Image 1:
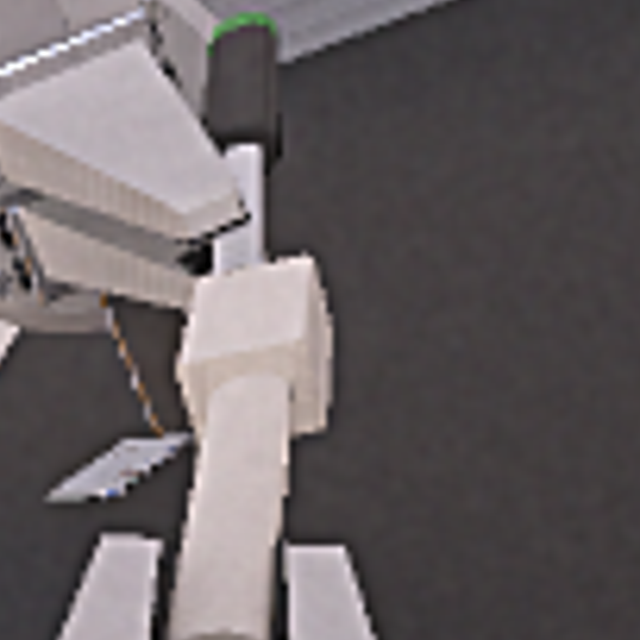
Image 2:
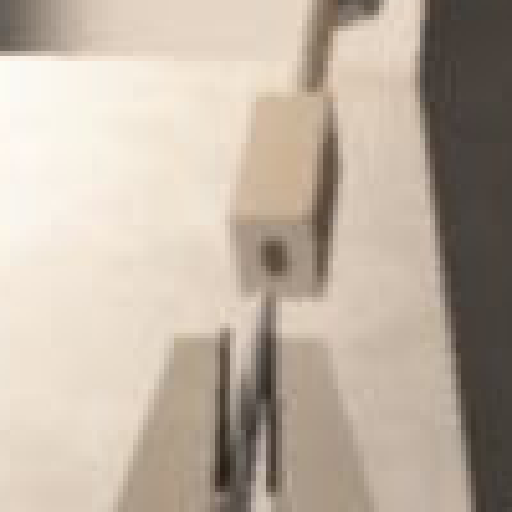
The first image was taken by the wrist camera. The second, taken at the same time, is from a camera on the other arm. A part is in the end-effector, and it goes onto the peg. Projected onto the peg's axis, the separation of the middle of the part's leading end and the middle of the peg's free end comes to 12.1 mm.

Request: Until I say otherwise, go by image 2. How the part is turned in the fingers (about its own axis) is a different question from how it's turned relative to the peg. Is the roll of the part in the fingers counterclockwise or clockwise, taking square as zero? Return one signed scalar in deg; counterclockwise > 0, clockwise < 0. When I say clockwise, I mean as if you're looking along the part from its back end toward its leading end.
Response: +17

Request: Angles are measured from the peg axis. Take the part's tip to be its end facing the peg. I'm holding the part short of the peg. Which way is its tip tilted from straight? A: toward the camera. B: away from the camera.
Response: B

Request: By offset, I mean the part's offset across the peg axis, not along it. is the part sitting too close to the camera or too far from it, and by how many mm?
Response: too far from the camera, 3.4 mm

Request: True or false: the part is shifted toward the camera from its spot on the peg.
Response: False
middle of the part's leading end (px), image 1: (264, 306)
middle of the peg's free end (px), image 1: (235, 277)
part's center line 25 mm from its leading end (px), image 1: (249, 415)
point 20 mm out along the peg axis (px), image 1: (232, 344)
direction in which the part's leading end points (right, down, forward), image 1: [0.08, -0.32, 0.95]
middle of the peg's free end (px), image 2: (264, 309)
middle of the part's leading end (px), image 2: (275, 258)
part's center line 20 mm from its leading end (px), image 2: (295, 140)
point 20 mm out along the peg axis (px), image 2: (281, 189)
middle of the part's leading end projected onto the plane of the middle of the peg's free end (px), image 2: (264, 335)
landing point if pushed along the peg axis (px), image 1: (264, 268)

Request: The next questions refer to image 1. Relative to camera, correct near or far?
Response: Far

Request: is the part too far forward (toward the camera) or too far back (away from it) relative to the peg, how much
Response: too far forward, 1.2 mm
